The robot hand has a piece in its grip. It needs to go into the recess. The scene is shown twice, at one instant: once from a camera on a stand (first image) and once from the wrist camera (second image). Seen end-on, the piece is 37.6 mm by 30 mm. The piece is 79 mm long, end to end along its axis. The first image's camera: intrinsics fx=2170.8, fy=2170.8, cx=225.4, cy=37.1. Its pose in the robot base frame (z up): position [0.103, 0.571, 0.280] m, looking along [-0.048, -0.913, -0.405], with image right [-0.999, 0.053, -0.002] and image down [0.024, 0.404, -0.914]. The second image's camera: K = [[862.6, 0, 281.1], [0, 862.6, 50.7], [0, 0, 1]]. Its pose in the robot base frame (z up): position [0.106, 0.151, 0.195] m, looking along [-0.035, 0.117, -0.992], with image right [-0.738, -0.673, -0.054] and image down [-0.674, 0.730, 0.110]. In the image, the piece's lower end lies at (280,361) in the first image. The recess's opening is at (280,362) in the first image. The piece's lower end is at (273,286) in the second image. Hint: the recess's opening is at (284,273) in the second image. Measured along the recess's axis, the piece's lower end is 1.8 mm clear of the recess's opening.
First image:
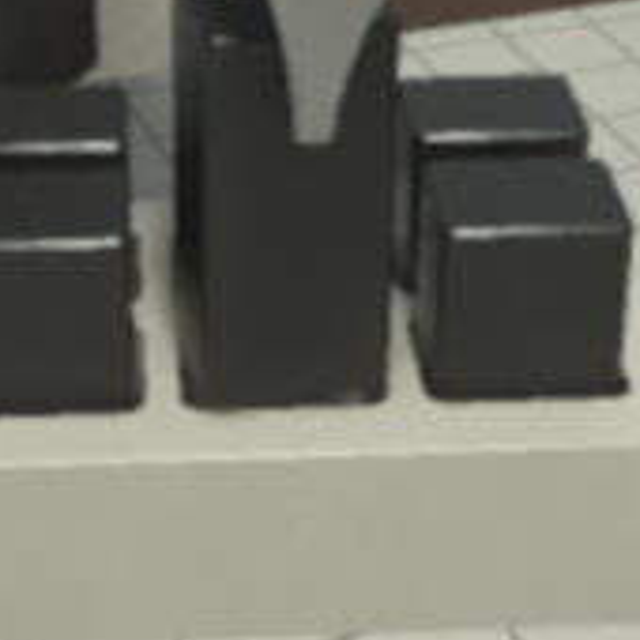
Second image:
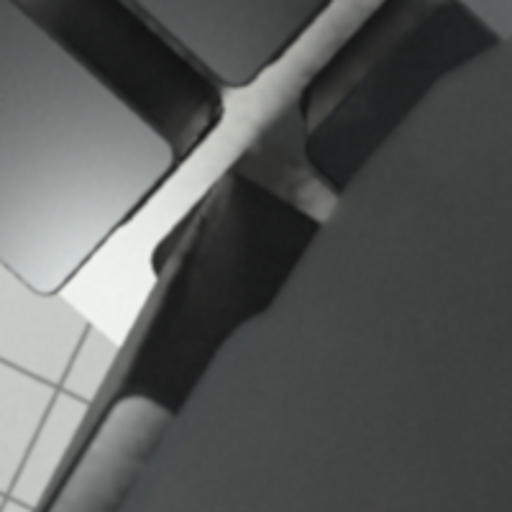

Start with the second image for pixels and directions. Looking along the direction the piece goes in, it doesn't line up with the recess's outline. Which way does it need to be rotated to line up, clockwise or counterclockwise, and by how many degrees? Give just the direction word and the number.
clockwise 11.1
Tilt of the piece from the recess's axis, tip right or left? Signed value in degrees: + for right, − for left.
0.0
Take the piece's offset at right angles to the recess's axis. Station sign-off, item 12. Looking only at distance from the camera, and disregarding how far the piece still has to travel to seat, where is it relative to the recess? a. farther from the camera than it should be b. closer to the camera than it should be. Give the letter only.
a
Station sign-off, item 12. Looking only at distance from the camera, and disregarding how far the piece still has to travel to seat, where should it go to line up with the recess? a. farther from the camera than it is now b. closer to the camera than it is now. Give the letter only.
b
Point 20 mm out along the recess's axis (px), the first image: (281,275)
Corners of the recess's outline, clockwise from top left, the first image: (174,320), (373,315), (393,406), (179,413)
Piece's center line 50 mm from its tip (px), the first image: (282,137)
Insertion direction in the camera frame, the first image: [0.00, 0.91, 0.40]
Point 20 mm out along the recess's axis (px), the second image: (277,319)
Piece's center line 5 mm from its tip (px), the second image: (272,297)
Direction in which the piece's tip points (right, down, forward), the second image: [0.05, -0.11, 0.99]
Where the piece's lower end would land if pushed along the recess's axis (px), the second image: (274,282)
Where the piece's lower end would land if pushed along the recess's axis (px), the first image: (280,368)
